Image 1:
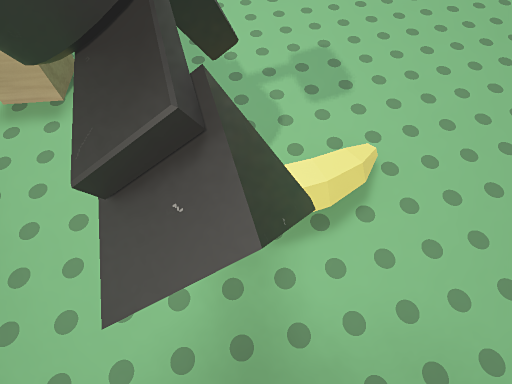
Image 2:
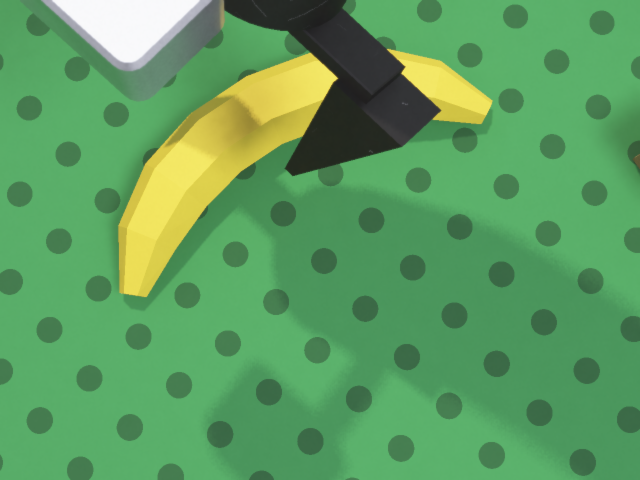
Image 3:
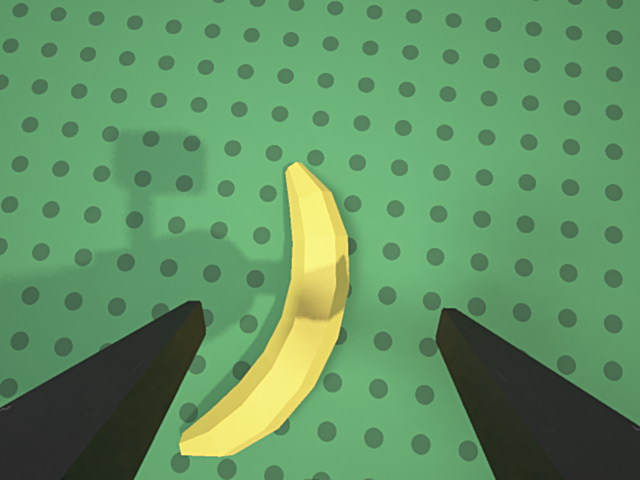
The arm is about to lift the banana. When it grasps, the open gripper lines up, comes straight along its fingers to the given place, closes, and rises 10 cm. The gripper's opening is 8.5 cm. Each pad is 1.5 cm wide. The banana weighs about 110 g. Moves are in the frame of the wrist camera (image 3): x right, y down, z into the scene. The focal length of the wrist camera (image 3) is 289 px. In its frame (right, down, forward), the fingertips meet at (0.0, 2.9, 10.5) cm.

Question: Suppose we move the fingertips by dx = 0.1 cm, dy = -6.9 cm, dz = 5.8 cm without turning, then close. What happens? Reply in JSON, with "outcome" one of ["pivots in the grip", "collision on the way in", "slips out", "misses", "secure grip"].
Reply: {"outcome": "misses"}

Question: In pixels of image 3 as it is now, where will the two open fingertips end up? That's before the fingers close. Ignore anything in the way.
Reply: (246, 167) and (397, 171)
